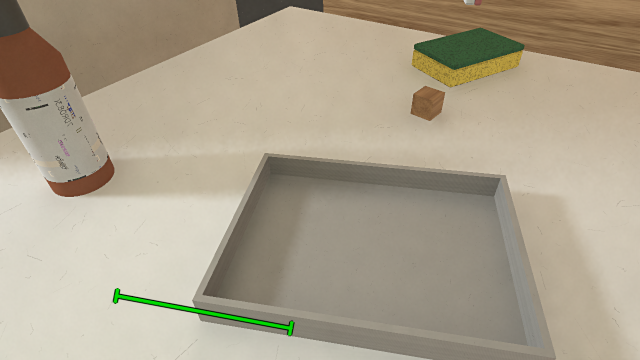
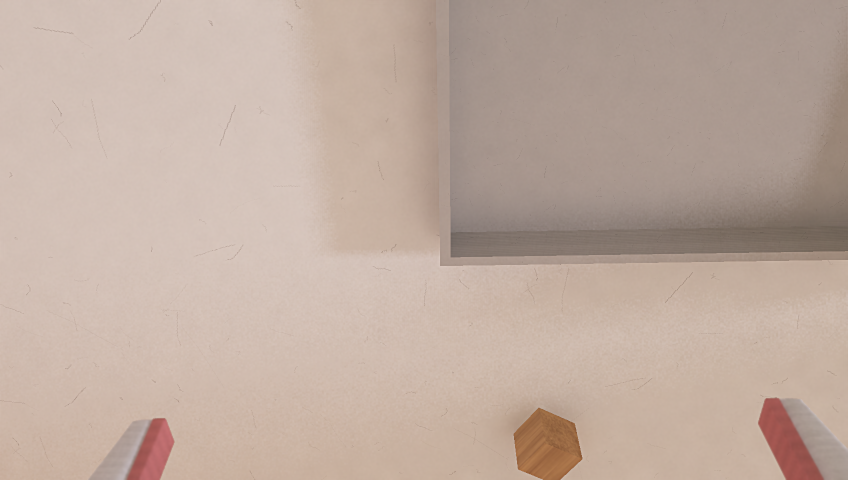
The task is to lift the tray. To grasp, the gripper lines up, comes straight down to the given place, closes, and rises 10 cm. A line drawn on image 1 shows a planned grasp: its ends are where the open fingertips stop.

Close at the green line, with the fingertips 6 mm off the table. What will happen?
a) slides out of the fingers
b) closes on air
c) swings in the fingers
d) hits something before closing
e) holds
d
